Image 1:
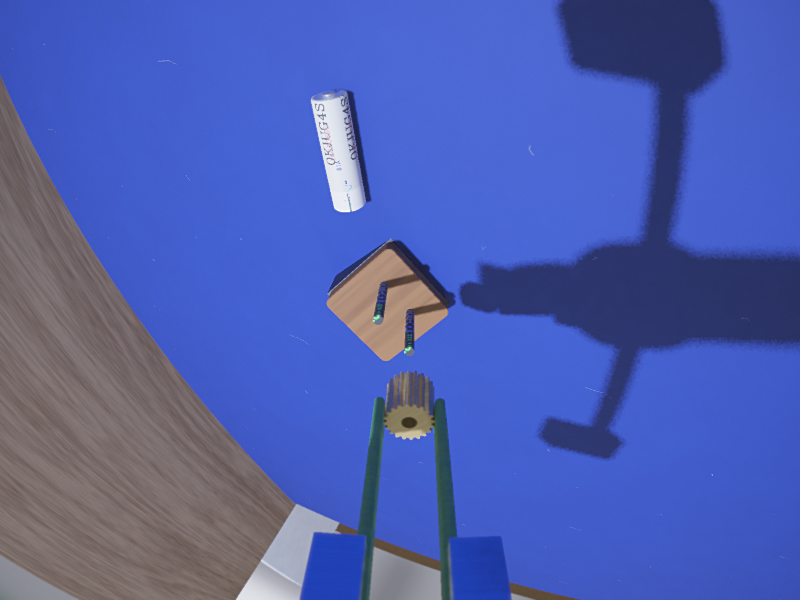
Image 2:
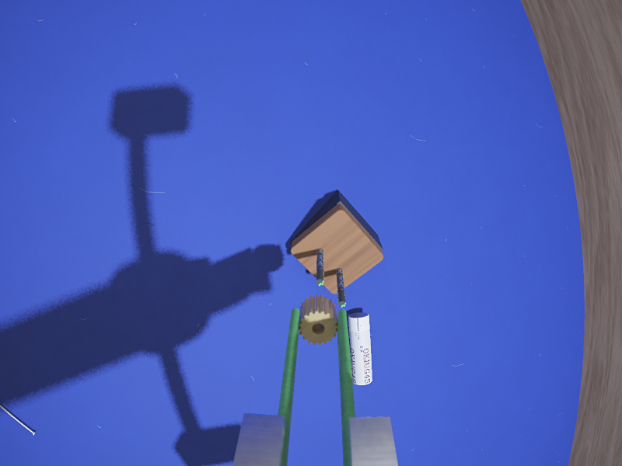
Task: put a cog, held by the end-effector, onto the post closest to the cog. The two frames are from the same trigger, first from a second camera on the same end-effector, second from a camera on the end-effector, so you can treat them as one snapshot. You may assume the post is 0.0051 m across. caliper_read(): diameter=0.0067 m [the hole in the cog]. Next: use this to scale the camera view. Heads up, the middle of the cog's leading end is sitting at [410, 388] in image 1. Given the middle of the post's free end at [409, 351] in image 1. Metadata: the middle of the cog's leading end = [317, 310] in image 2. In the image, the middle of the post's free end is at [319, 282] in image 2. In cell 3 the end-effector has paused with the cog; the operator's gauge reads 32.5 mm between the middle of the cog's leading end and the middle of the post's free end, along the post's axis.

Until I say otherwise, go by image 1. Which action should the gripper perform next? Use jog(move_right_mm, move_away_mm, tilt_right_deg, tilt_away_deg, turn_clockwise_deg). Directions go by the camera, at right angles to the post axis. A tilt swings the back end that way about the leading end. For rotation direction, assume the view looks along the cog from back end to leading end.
jog(-0.9, -0.4, 1, -8, 0)
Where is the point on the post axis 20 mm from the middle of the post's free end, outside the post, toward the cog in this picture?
[408, 372]
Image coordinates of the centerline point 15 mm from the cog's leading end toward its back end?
[409, 412]
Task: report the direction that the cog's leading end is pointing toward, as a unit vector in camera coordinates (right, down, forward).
[0.05, -0.51, 0.86]
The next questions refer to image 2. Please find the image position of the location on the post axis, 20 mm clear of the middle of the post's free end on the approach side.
[319, 299]
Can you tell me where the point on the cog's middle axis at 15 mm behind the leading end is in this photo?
[318, 323]
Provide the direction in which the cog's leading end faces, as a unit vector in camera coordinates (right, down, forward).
[0.01, -0.25, 0.97]
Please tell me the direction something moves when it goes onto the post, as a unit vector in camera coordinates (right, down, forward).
[0.03, -0.38, 0.92]
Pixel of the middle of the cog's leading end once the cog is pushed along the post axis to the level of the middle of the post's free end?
[318, 281]
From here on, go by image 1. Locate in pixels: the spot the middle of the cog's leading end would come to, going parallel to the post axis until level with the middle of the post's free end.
[411, 352]
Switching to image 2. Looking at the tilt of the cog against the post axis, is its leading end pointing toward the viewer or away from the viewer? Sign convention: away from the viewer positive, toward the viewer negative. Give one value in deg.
7.9
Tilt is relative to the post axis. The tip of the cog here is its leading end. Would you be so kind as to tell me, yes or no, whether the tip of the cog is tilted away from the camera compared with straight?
Yes
